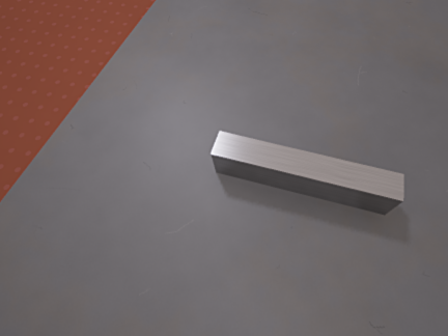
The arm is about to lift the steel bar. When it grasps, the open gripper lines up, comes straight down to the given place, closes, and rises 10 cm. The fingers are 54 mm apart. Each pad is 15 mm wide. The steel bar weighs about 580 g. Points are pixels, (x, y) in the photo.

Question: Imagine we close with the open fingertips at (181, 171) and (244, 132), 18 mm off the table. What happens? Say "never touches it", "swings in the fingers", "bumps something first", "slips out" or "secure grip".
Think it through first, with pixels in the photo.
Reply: Way in: clear.
The fingers overlap it by 13 mm from their tips.
They meet a corner or a slope.
That's too steep for friction to hold.
Answer: slips out
